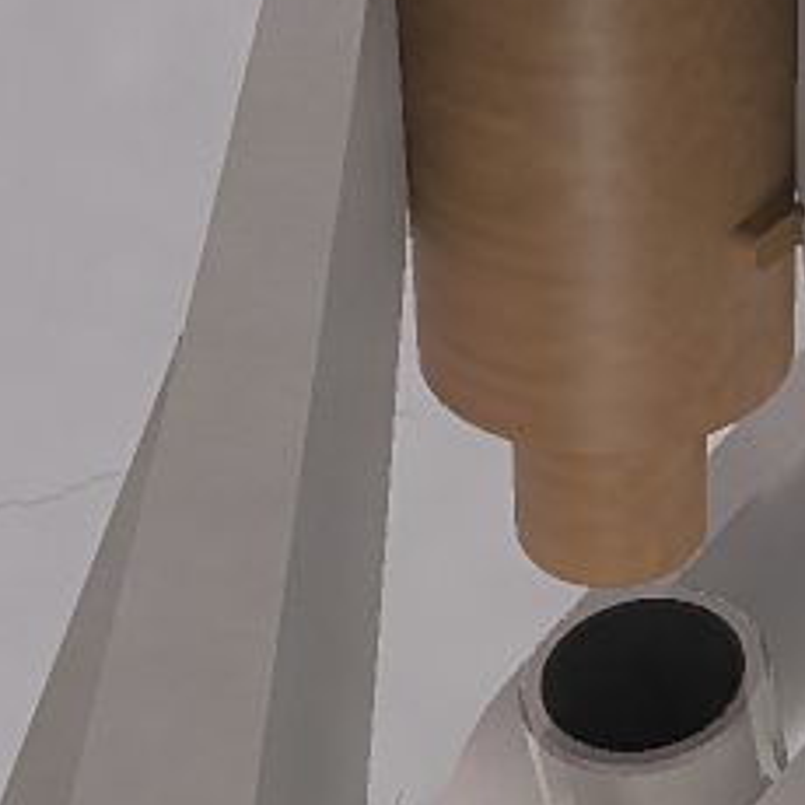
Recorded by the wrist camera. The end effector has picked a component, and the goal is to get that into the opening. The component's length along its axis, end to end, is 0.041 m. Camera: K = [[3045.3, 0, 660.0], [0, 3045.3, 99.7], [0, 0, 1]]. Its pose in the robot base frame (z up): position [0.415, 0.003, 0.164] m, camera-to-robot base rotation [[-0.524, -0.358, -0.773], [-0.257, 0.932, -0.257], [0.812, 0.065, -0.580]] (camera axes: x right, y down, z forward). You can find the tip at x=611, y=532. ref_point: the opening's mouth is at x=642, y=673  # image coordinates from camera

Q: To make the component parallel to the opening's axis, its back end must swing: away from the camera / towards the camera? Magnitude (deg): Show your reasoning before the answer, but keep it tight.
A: If it were straight, the component would be seen about 47° from end-on
It's seen about 53° from end-on
Its back end leans 53 - 47 = 6° away from the camera, so its tip points towards the camera
Final answer: 6 deg towards

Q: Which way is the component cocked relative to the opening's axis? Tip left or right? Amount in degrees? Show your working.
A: Tip at x=611, y=532
30 mm back along its center line: x=598, y=30
If it were straight, that would be at x=509, y=76
The difference has a component of 97.5 px right
At about 20.9 px/mm, that's 97.5 / 20.9 = 4.7 mm
Its back end leans asin(4.7 / 30) = 9° that way, so its tip points left
Final answer: 9 deg left

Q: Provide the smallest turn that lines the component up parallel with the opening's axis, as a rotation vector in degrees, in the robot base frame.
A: [0, 3, 10]

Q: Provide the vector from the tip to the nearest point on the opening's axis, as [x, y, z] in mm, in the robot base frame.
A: [0.0, 0.0, -0.1]

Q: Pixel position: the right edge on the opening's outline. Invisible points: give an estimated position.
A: x=737, y=651

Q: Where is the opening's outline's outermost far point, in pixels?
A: x=627, y=606

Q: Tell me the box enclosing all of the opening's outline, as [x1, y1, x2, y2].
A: [546, 602, 738, 746]

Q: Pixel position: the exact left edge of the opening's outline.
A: x=547, y=695

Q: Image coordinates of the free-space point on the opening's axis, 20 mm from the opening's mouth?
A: x=581, y=402

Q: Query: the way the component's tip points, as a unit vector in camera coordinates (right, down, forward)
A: [0.01, 0.88, 0.48]

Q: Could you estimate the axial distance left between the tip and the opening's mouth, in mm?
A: 10.8

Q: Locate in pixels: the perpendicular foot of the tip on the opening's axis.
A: x=610, y=531

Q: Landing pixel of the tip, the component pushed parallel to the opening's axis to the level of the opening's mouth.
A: x=643, y=673

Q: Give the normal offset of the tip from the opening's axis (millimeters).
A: 0.1
